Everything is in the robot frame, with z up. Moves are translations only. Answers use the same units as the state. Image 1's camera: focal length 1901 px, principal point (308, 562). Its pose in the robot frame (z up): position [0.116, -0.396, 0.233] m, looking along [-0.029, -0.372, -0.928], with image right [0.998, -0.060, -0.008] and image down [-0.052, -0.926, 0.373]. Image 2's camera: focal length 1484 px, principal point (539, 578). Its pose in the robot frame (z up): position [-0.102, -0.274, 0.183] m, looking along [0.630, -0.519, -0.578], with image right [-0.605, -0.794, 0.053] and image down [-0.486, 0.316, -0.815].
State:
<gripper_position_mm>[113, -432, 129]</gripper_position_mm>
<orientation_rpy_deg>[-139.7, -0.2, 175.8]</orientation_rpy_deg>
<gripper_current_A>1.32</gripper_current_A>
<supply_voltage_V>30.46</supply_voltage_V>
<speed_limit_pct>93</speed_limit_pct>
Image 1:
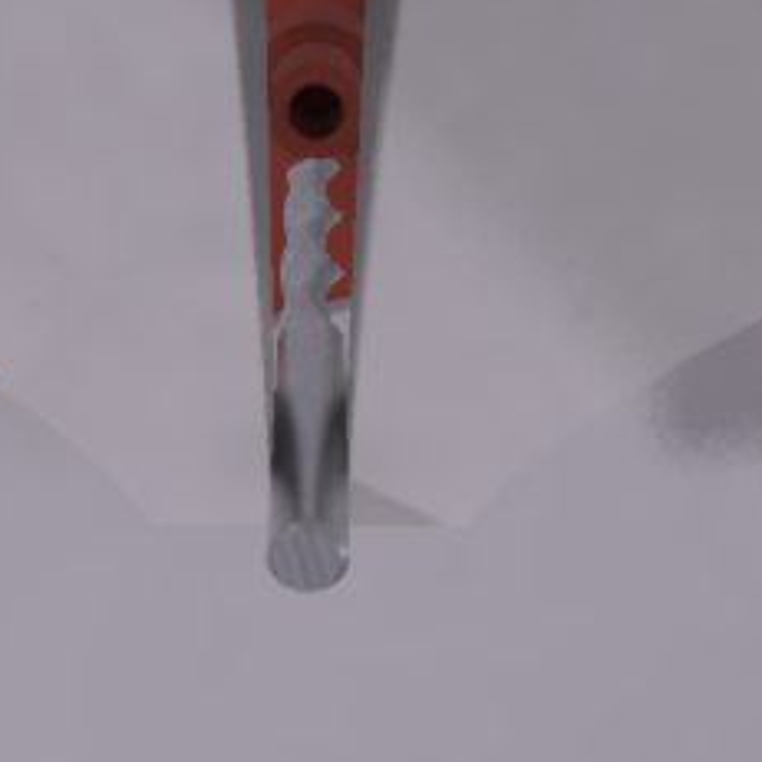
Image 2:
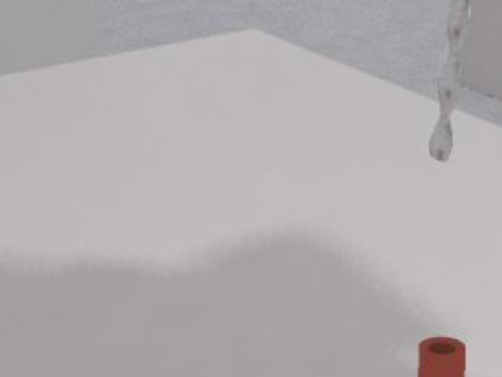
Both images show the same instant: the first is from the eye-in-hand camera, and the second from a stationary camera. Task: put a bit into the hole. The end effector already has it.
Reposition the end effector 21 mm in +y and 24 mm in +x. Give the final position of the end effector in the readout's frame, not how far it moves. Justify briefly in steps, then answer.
Now at [113, -432, 129]
Move by [24, 21, 0]
x: 113 + 24 = 137
y: -432 + 21 = -411
z: 129 + 0 = 129
=> [137, -411, 129]

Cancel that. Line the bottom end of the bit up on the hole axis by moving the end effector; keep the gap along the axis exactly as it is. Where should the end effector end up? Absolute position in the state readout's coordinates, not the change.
[113, -433, 129]
